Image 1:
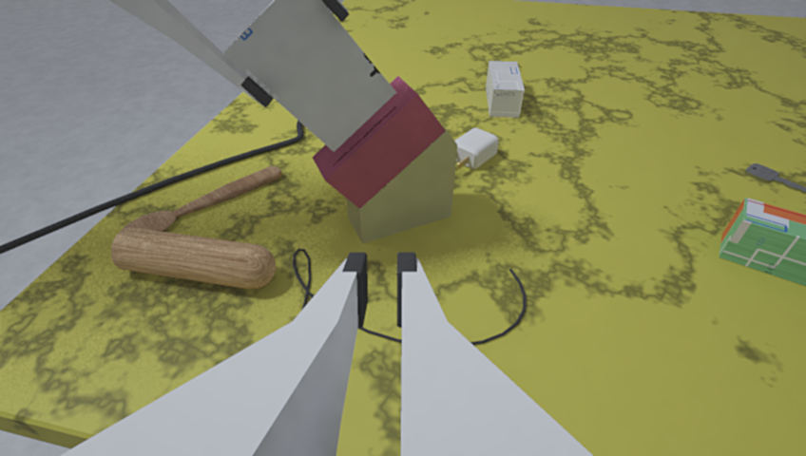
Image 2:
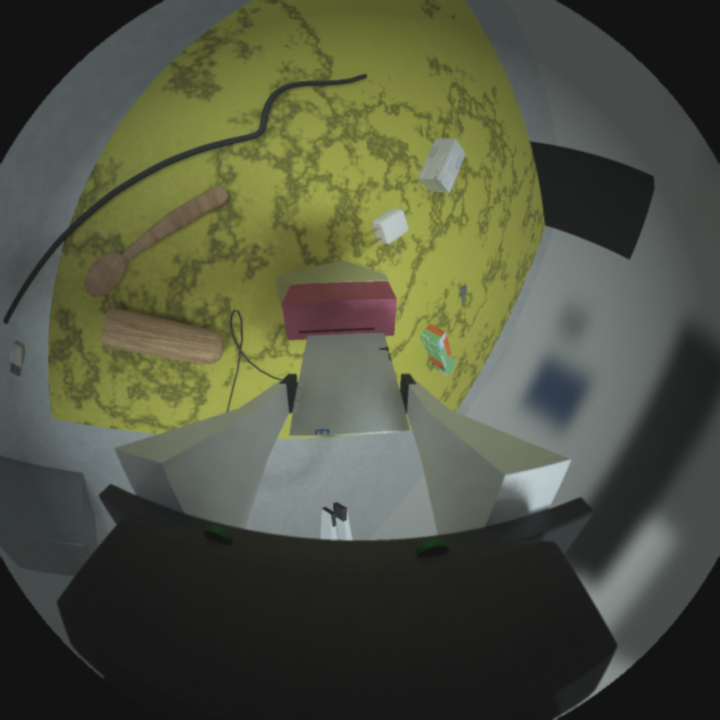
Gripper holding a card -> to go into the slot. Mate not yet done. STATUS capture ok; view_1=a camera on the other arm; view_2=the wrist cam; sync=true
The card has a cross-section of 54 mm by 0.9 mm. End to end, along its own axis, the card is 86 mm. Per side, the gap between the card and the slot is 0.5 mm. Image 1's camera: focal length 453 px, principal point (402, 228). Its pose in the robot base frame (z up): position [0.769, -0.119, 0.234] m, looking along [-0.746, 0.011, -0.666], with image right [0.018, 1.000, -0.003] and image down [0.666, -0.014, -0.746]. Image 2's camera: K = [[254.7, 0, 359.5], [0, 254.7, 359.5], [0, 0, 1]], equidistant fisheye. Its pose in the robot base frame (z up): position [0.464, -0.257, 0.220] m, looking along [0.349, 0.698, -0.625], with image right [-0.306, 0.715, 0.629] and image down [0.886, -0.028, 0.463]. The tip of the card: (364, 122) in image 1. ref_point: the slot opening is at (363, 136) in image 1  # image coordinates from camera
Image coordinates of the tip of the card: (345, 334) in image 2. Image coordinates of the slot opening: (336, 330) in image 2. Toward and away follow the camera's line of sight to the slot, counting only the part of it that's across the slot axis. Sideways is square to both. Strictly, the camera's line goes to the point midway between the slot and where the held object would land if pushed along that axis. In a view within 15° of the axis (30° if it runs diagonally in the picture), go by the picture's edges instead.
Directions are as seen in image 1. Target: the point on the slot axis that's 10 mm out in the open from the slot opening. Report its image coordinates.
(353, 127)
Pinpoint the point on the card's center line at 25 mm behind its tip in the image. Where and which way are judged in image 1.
(339, 96)
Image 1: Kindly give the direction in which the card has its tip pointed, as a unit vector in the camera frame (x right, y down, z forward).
[0.53, 0.45, 0.71]
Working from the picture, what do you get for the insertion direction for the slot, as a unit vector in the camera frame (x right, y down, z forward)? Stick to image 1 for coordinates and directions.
[0.53, 0.45, 0.72]
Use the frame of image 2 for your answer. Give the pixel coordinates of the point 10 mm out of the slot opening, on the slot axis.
(336, 337)
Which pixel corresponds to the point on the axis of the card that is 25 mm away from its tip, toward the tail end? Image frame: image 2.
(346, 354)
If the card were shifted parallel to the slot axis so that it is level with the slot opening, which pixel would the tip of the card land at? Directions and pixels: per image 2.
(345, 329)
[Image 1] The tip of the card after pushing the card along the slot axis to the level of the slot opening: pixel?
(371, 129)
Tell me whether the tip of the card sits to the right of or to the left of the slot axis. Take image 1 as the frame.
Right
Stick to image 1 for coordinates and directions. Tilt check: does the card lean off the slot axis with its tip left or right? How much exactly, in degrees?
0 deg
